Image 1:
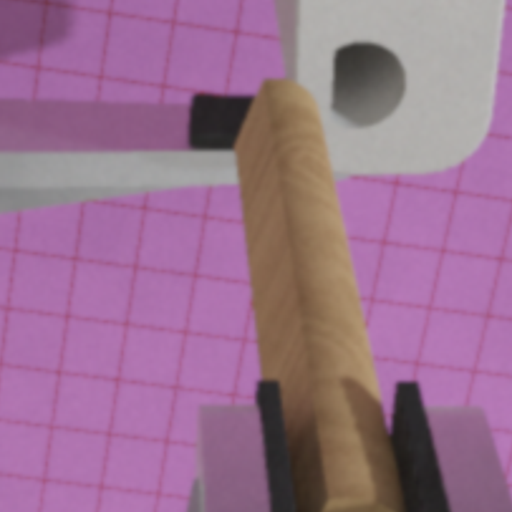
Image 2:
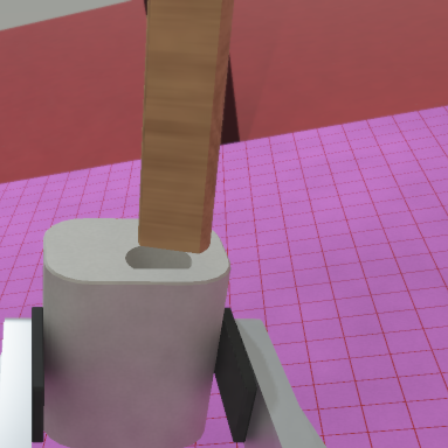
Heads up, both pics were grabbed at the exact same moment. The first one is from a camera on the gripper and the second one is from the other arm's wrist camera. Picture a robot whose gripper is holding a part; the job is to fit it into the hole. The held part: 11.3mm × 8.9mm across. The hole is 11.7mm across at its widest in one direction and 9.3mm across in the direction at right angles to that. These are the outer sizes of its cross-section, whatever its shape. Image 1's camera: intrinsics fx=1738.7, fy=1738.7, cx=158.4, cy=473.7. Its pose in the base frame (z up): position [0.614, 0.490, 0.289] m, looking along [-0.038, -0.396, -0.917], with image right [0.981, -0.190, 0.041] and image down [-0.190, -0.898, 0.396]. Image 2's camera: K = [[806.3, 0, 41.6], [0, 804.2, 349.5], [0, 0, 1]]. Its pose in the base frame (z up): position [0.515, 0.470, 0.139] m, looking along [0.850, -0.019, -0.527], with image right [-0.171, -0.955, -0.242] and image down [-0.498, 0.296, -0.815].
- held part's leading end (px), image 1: x=273, y=122
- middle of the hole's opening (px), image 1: x=359, y=85
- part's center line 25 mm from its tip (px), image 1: x=288, y=218
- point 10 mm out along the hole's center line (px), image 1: x=367, y=122
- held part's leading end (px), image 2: x=173, y=240
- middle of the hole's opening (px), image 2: x=158, y=259
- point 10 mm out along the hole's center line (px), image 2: x=164, y=207
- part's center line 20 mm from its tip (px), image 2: x=182, y=115
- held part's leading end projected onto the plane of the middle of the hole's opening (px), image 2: x=167, y=292
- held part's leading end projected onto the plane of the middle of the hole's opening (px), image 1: x=268, y=87
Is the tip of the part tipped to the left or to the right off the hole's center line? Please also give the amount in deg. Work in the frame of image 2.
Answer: 2 deg right
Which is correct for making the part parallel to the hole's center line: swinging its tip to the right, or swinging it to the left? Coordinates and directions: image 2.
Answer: left
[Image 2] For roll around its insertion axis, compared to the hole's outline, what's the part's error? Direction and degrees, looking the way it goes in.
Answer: Clockwise 21°
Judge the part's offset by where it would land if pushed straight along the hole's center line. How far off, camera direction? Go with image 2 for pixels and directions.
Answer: 11.1 mm too close to the camera.
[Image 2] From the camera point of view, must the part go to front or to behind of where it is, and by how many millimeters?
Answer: To behind, 11.1 mm
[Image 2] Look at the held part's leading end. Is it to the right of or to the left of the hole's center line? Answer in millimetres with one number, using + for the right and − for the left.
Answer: 2.1
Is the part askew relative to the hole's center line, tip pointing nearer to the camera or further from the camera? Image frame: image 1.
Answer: further
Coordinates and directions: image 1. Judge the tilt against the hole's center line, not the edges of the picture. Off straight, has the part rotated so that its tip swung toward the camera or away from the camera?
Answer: Away from the camera
